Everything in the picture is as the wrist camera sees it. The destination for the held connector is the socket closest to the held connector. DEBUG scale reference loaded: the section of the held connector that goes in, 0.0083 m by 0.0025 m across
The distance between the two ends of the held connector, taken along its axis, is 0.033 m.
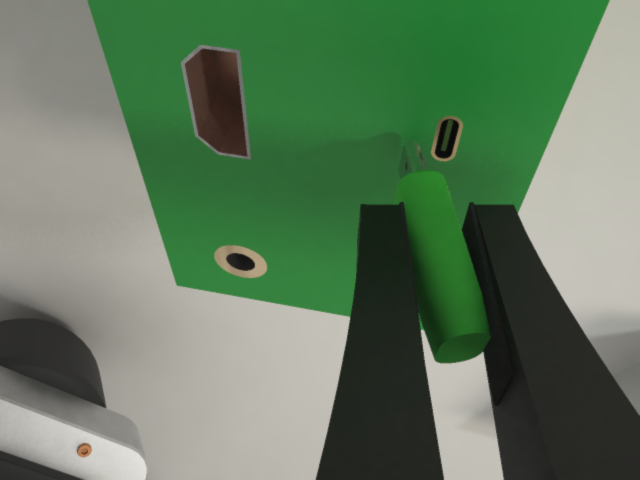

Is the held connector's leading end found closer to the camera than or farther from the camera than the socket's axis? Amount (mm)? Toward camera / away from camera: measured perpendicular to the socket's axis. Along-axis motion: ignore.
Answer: Farther, 2.5 mm
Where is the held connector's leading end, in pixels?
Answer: (407, 157)
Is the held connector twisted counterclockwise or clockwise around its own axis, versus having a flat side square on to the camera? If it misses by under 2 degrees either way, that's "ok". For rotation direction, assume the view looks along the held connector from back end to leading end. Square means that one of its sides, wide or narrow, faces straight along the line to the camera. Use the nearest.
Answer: Clockwise
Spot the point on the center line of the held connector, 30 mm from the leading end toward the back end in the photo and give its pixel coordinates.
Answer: (455, 326)
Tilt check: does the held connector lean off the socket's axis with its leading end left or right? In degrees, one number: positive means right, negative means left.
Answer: -19
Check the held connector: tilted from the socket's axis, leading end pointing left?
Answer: Yes
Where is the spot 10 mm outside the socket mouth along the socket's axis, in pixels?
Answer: (441, 185)
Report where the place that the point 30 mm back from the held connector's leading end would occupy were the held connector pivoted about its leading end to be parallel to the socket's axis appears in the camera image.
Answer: (383, 316)
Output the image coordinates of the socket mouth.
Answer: (446, 139)
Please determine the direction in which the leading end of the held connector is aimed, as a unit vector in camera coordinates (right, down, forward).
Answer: [-0.14, -0.84, 0.53]
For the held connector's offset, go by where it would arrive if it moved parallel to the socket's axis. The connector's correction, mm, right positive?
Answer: 5.7 mm
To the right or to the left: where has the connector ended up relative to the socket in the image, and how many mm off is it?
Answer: To the left, 5.7 mm
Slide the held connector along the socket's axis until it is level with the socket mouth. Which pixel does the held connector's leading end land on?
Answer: (409, 146)
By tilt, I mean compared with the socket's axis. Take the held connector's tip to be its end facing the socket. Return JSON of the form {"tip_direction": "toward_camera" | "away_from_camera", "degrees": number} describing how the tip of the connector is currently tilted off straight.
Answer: {"tip_direction": "toward_camera", "degrees": 6}
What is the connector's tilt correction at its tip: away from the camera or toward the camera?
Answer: The tip needs 6° away from the camera.
